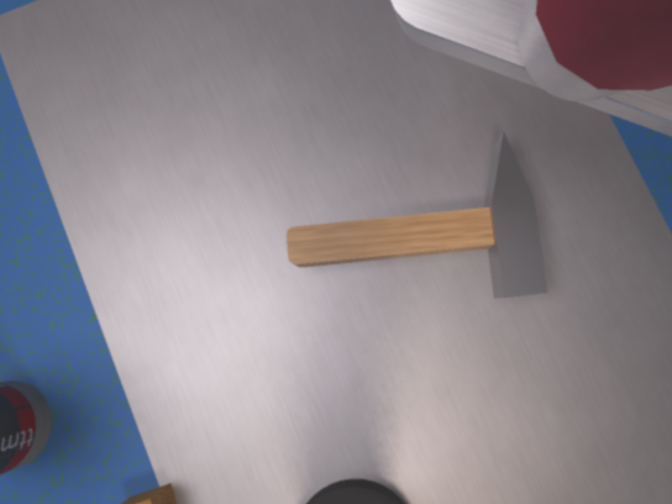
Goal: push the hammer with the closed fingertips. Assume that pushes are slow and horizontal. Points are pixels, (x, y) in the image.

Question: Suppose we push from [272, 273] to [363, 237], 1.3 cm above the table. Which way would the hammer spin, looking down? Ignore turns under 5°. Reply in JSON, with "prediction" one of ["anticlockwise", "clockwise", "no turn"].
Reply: {"prediction": "clockwise"}
